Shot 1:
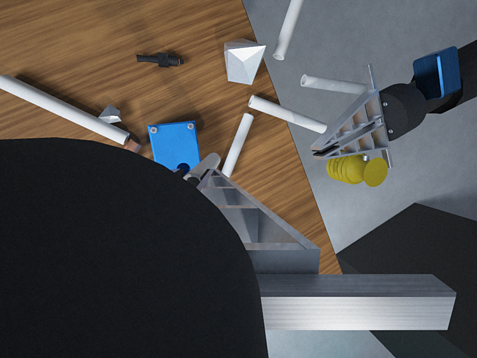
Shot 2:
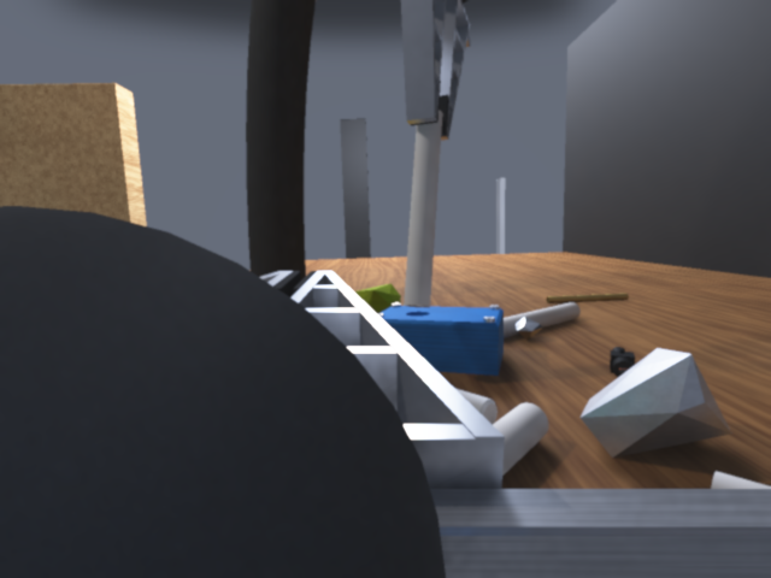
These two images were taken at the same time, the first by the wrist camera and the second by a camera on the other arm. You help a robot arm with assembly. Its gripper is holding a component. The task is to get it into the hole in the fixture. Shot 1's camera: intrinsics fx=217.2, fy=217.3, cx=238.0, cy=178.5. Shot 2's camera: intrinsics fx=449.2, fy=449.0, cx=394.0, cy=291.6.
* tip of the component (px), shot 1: (213, 159)
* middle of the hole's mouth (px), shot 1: (183, 169)
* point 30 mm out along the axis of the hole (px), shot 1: (184, 174)
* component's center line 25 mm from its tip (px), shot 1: (210, 162)
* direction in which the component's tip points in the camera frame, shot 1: [0.00, -0.22, 0.98]
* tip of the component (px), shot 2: (416, 306)
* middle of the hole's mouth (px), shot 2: (417, 313)
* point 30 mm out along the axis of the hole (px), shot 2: (416, 266)
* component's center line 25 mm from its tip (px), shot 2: (419, 261)
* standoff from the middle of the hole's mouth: 11 mm
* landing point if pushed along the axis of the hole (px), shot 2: (417, 325)
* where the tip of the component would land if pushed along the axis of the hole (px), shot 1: (212, 158)
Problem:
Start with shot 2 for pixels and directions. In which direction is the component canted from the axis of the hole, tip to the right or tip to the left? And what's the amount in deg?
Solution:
5° left
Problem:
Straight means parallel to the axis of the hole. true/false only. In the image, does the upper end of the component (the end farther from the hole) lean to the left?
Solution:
false
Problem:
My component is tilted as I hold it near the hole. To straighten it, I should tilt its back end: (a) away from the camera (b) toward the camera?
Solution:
b
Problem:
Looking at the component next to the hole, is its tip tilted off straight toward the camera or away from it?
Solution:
Its tip is tilted off toward the camera.
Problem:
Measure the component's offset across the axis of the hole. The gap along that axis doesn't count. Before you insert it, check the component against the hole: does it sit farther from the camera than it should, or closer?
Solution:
Closer
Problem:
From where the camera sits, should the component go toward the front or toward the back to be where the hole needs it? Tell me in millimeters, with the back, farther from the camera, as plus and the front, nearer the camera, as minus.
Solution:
+34 mm
